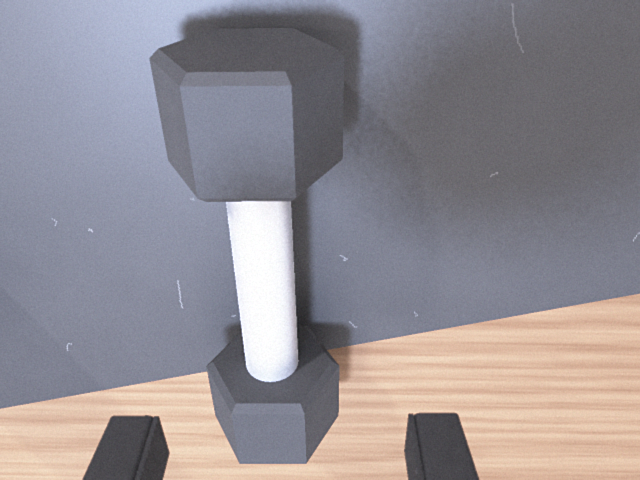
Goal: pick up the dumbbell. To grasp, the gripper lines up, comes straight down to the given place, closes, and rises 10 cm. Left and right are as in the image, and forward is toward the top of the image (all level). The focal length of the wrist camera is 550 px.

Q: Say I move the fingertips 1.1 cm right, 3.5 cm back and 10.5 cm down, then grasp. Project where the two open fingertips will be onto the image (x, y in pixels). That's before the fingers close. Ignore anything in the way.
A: [264, 268] and [392, 266]

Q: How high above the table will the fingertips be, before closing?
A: 2.3 cm

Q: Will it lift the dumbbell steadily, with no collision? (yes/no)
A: no

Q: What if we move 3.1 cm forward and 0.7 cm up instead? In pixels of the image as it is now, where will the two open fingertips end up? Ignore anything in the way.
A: [128, 361] and [426, 358]
